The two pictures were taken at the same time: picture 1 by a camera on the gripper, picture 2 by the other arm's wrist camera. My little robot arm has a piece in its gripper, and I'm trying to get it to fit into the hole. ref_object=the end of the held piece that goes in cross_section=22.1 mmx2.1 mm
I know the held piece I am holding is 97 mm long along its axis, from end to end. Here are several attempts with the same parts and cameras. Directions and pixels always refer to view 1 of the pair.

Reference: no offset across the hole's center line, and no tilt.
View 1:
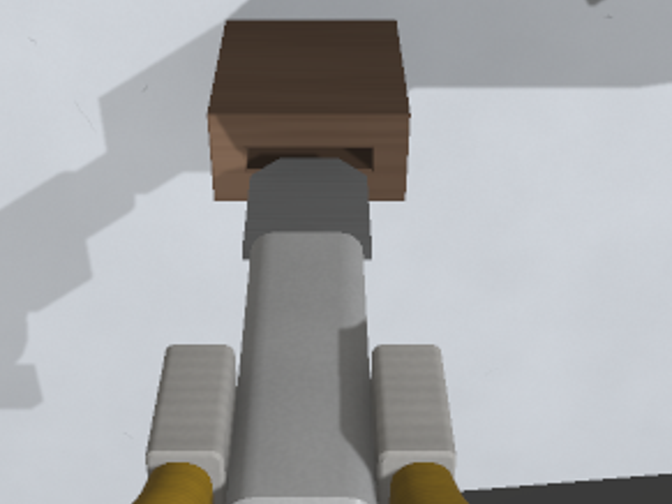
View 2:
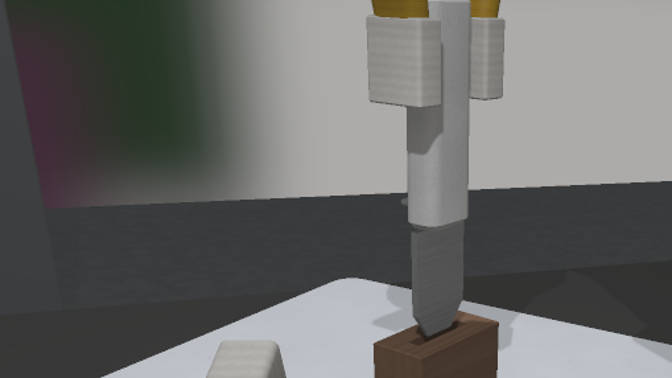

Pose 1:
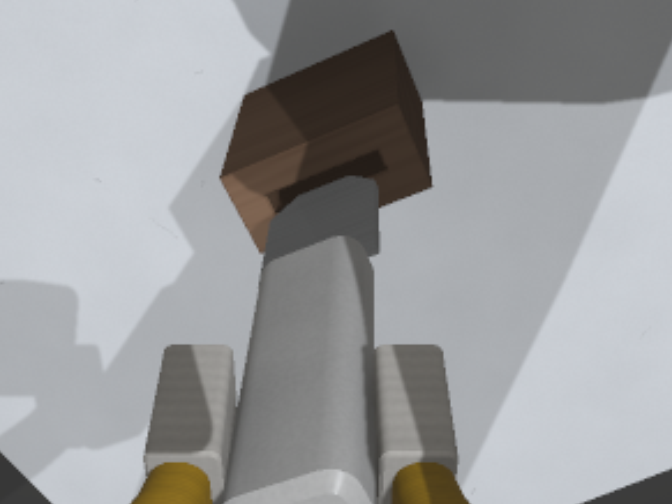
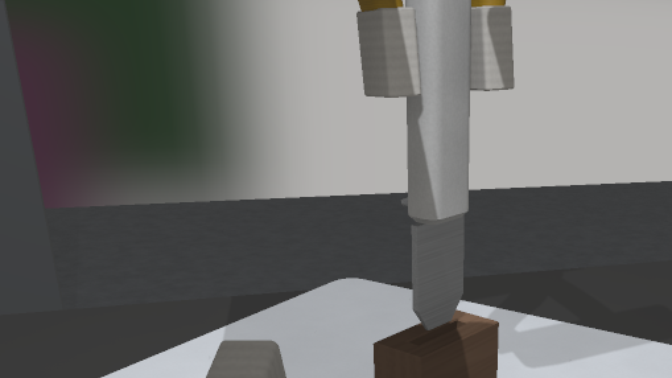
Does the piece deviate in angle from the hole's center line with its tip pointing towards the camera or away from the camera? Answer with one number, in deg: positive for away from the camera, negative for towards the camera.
0.0
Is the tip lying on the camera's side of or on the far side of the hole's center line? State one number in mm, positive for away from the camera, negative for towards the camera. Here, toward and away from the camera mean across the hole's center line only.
-0.1
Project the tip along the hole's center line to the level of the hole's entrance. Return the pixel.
(325, 183)
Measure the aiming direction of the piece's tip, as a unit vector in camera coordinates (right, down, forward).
[0.04, -0.58, 0.81]

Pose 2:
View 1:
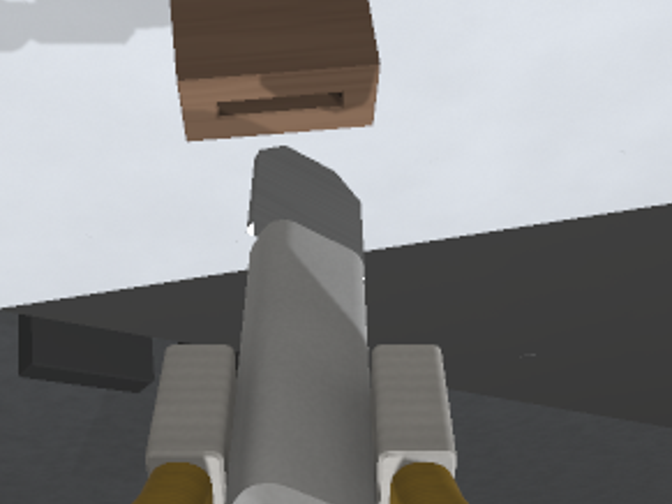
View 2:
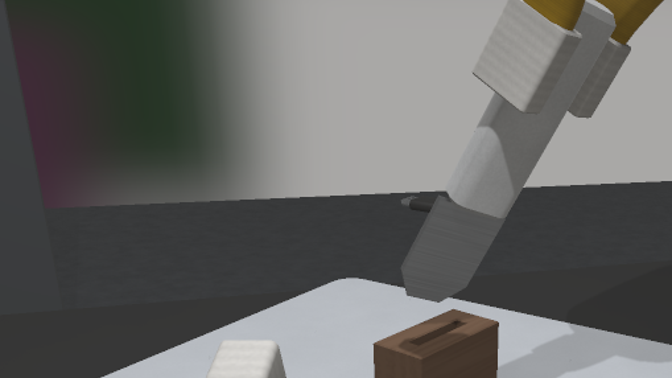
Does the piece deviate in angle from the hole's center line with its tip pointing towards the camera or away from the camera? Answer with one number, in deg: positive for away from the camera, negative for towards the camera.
27.7
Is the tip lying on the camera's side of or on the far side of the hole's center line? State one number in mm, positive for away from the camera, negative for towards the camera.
2.9
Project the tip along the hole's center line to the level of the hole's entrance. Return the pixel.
(302, 112)
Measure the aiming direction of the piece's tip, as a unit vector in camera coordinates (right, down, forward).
[0.00, -0.65, 0.76]
